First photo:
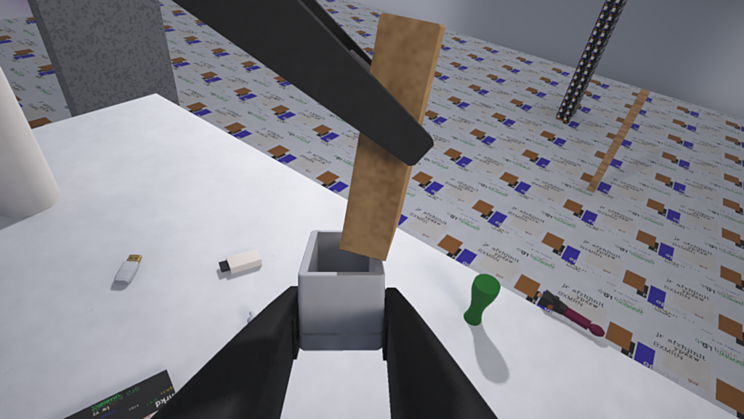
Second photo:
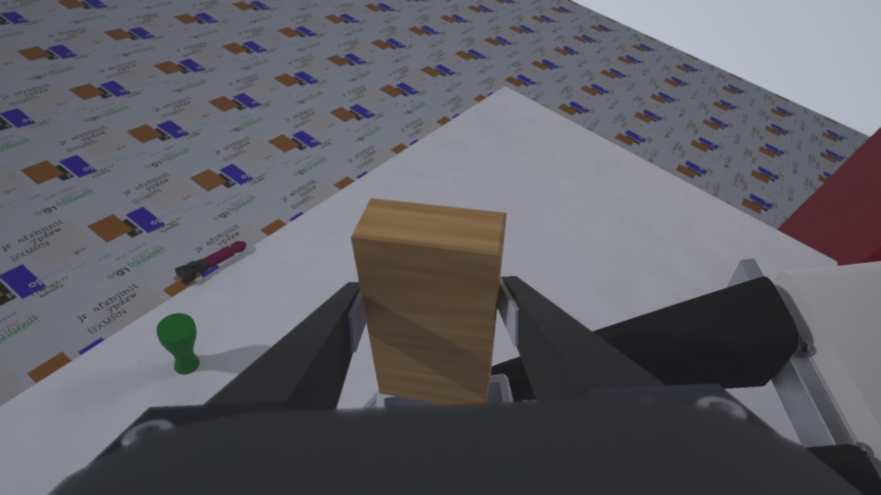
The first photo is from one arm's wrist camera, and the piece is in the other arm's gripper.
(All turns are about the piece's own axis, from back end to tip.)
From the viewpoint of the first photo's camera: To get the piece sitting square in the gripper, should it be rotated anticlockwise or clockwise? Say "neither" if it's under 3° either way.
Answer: anticlockwise
